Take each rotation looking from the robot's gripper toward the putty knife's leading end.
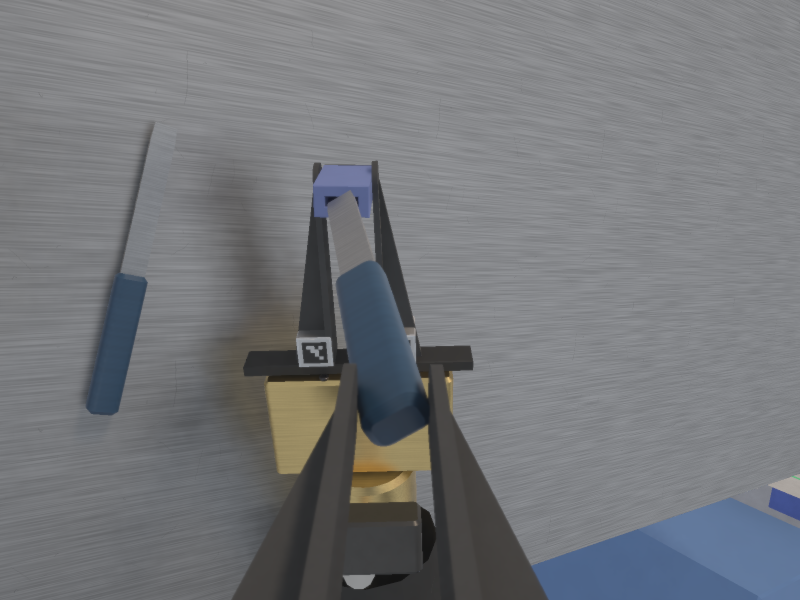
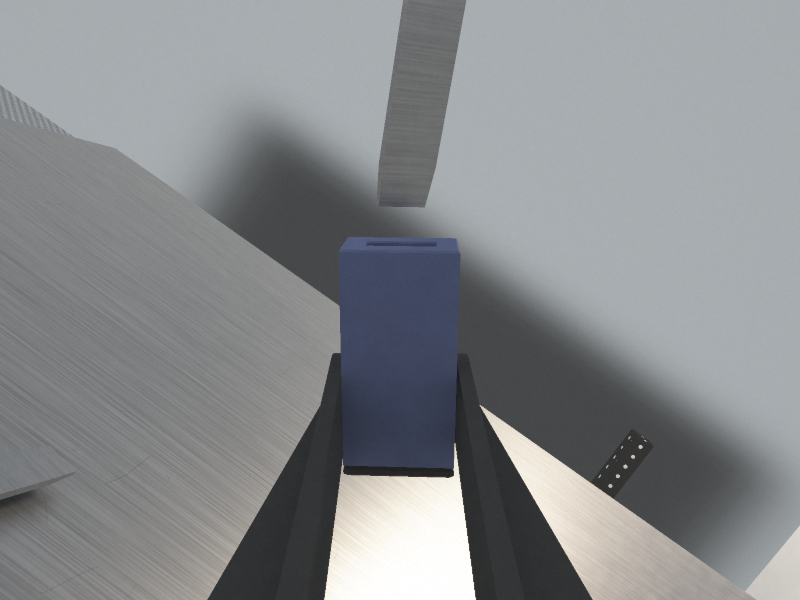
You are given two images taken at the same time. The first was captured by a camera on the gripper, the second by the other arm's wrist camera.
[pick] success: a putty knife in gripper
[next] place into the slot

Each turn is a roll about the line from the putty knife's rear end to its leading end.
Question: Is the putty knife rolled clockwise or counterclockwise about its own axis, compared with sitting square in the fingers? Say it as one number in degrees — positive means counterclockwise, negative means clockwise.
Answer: 30
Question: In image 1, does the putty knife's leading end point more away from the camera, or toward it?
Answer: away
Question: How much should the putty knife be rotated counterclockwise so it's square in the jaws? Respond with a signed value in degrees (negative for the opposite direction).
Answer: -30
